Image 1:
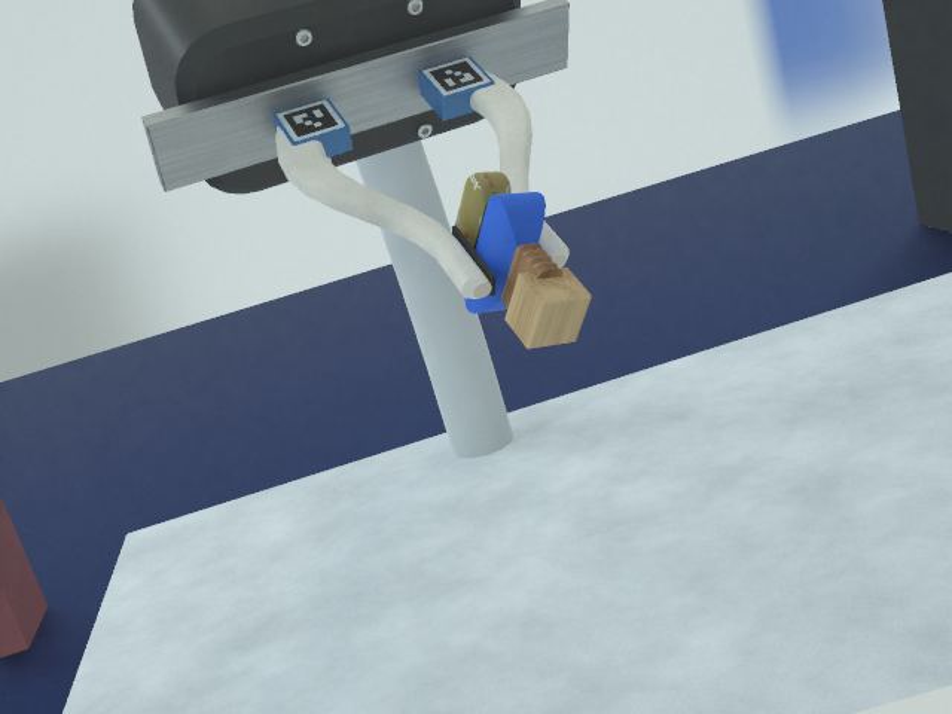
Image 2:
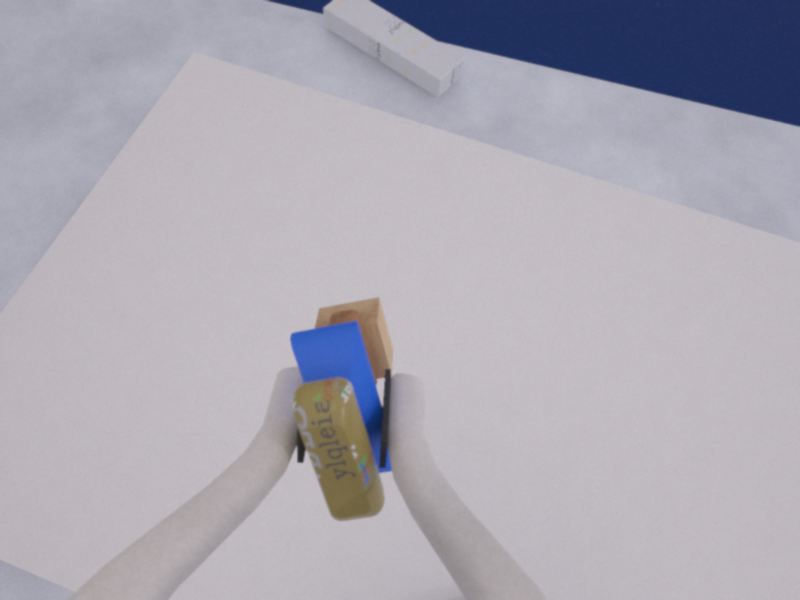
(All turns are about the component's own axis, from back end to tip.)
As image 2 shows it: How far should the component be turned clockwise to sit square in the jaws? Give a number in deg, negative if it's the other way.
16
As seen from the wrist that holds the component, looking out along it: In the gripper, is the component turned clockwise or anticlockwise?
anticlockwise
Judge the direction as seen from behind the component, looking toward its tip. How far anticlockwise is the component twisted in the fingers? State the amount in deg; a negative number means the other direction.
16
